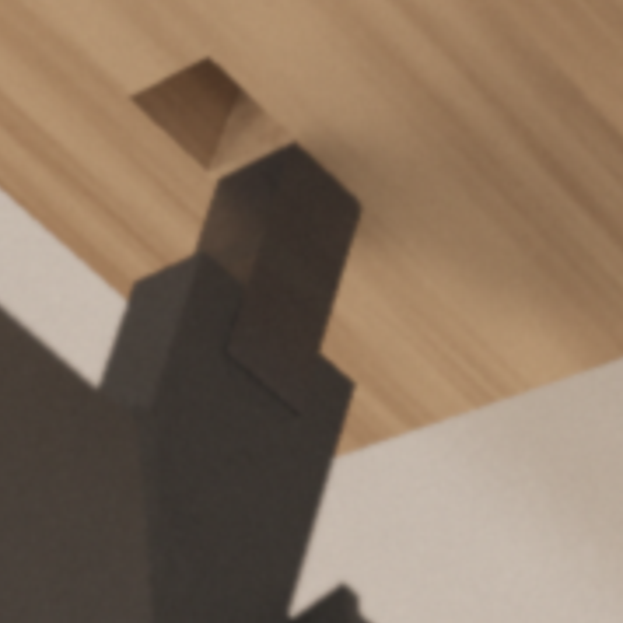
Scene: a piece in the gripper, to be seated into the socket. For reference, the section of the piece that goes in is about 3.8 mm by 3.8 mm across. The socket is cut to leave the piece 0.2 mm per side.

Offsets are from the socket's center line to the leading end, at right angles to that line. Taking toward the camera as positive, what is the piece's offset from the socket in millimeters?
-1.6 mm

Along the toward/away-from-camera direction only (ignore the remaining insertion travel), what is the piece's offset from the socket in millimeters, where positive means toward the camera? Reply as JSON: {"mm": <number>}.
{"mm": -1.6}

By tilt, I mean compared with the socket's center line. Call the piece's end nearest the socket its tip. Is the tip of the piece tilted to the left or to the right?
The tip is tilted to the left.

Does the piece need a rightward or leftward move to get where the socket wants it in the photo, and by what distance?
Leftward, 3.7 mm

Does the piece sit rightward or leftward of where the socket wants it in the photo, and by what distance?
Rightward, 3.7 mm
